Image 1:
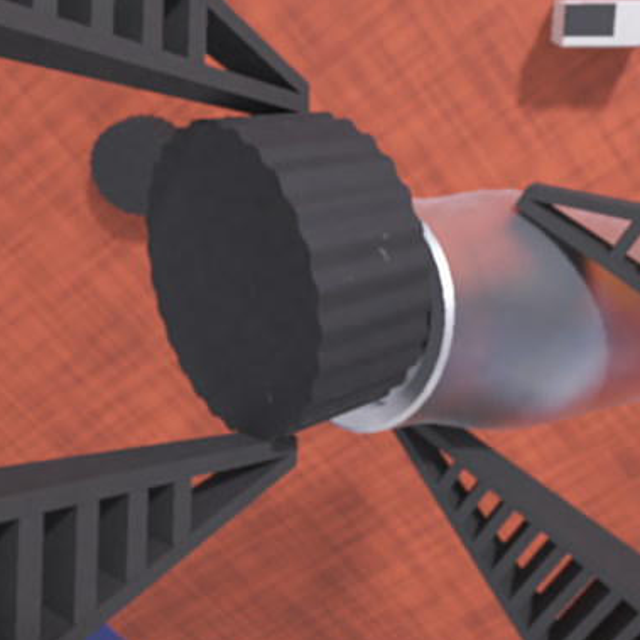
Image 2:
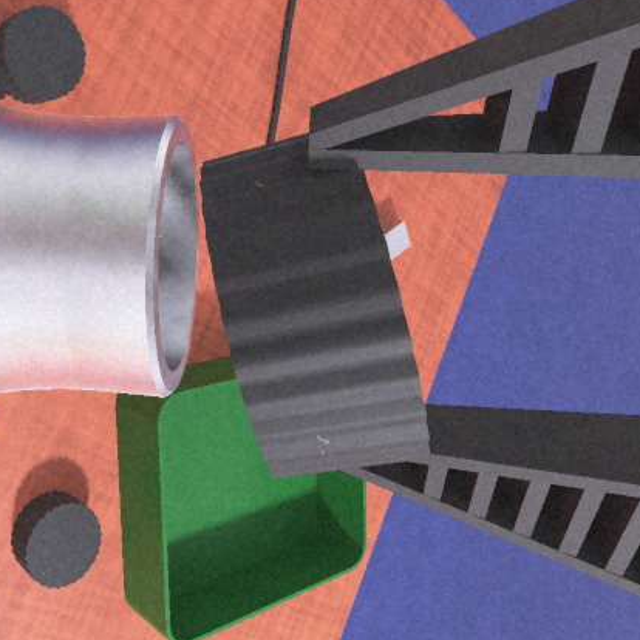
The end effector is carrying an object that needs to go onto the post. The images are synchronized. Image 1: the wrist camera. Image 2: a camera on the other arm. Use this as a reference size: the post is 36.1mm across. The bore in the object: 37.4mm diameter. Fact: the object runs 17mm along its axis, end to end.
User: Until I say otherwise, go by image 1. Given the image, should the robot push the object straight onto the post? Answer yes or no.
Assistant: No. Swing the object's rear end 13 deg toward the top of the picture and 9 deg toward the viewer, pivoting on its leading end. Move the object 7 mm toward the bottom of the picture and 3 mm away from the viewer. Then slide it straight on.
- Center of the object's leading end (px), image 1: (327, 261)
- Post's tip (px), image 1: (352, 311)
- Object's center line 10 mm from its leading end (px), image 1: (267, 275)
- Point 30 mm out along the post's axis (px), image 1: (182, 313)
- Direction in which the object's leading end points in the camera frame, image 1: [0.73, -0.21, 0.65]
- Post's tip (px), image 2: (180, 256)
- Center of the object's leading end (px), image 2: (242, 314)
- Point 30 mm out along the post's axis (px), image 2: (436, 266)
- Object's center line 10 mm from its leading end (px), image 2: (322, 298)
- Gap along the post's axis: 8 mm
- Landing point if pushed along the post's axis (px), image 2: (181, 311)
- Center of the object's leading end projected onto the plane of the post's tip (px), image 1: (365, 263)
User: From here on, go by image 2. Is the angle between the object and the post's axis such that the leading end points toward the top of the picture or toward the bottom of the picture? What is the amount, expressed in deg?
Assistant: Down, 15 deg
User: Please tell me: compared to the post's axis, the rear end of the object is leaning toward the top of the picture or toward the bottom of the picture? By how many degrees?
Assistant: Up, 15 deg
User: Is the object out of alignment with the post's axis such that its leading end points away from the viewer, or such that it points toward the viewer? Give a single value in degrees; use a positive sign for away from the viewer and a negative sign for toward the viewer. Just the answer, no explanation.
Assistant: 2
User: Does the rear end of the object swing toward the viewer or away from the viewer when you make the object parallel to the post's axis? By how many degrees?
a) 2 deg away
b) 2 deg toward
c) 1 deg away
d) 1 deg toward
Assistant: a
